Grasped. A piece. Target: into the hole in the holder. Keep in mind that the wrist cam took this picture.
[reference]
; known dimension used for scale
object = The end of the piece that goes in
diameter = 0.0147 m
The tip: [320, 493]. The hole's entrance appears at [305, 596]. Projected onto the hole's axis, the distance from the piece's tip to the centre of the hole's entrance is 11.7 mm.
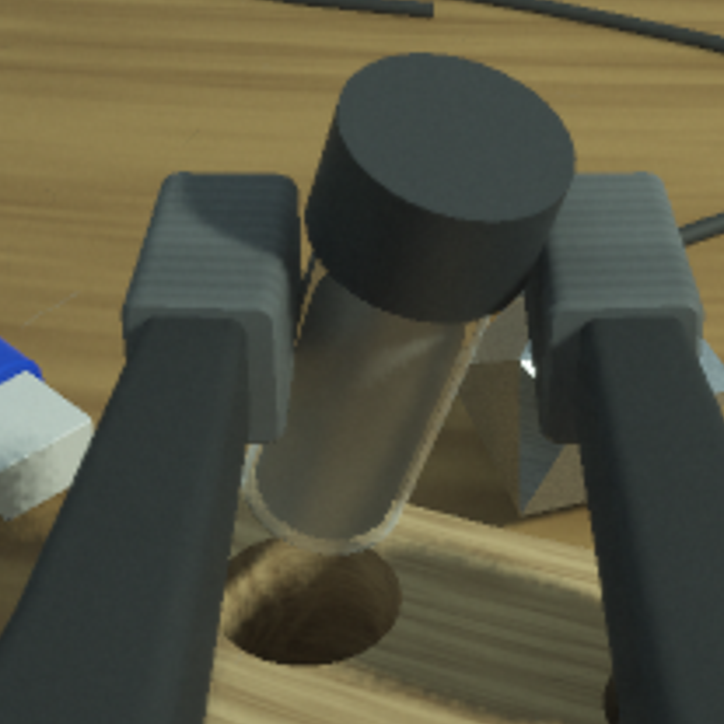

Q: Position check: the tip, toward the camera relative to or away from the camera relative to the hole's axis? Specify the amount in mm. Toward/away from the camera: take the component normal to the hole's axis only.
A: away, 2.0 mm
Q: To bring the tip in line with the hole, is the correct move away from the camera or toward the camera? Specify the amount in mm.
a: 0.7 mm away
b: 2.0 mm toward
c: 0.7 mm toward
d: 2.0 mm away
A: b
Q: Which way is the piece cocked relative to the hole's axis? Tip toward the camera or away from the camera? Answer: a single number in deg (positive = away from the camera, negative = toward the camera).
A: 13
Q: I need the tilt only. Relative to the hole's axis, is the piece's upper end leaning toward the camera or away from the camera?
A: toward
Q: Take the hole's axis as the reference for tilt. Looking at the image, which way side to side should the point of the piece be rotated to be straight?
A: Right
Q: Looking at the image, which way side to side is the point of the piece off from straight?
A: Left
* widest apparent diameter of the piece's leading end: 147 px
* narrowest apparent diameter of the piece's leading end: 114 px
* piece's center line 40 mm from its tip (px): [438, 185]
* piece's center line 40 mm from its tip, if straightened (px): [305, 110]
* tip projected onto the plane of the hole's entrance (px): [324, 581]
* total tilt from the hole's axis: 18 deg
